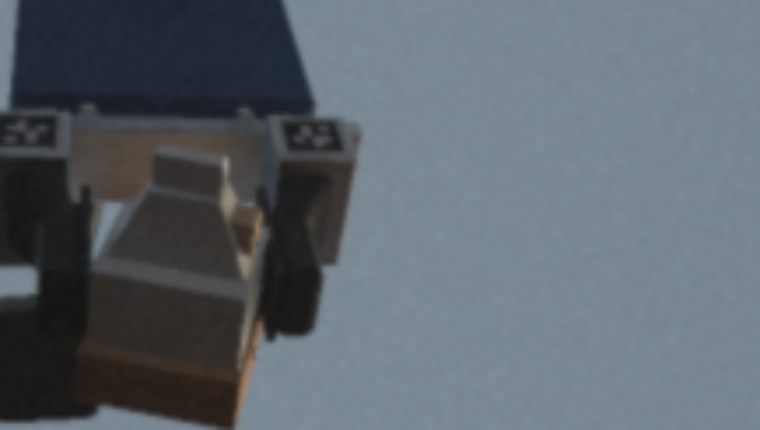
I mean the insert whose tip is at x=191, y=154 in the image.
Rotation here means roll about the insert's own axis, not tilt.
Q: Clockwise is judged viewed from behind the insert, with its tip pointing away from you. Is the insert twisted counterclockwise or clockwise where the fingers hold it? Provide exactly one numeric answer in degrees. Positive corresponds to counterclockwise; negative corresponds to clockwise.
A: 17
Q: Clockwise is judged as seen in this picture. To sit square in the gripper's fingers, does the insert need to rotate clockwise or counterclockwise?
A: counterclockwise
